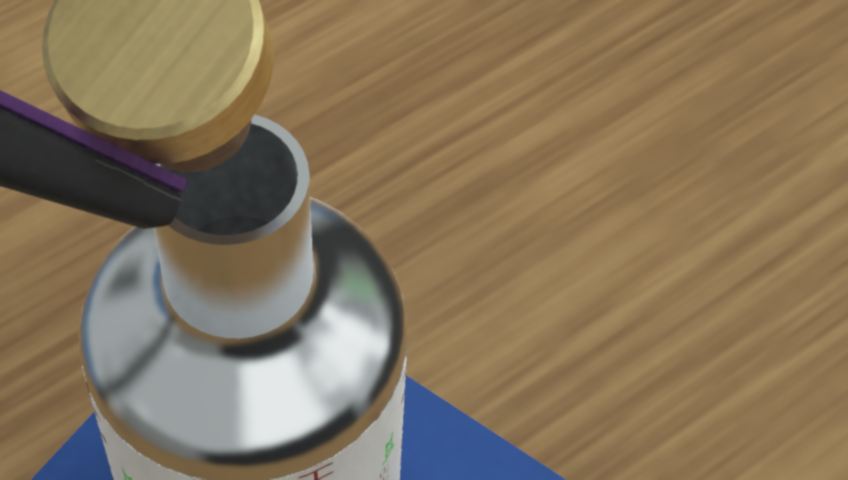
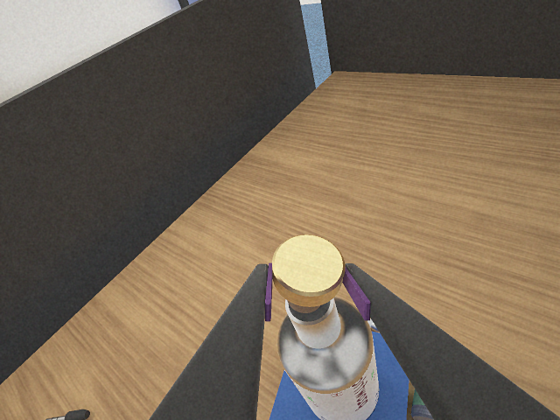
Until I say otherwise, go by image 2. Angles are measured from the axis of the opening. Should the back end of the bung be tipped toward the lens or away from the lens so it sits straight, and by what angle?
Away from the lens, 6°
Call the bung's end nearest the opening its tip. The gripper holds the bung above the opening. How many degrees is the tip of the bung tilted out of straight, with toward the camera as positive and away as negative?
-6°
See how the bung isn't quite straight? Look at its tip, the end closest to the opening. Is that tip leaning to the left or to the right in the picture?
Left
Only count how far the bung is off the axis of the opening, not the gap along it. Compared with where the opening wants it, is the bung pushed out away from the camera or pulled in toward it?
Pulled in
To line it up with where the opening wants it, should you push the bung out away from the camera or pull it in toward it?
Push out
